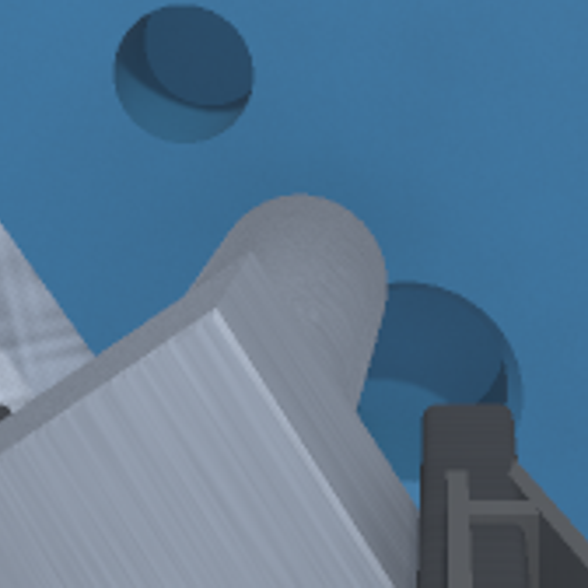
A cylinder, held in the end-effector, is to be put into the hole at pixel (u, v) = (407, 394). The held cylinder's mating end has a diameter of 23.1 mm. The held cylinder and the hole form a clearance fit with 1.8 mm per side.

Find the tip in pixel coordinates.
x=300, y=283

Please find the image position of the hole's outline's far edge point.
x=388, y=489

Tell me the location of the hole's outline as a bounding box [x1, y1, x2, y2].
[308, 297, 507, 491]

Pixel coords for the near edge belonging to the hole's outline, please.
x=427, y=299

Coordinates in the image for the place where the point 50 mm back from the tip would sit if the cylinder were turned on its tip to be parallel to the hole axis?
x=216, y=553

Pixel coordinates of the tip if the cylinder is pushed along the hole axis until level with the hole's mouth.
x=302, y=278

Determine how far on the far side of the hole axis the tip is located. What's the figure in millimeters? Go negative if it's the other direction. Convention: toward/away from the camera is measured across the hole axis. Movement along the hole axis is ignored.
-12.4

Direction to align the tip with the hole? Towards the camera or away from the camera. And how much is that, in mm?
away, 12.4 mm

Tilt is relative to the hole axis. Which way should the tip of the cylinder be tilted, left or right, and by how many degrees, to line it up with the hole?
Left, 3 degrees

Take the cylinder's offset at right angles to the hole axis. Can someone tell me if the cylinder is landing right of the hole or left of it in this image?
It's landing left of it.

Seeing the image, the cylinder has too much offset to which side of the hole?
The left

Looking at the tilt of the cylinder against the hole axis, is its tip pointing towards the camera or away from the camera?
away
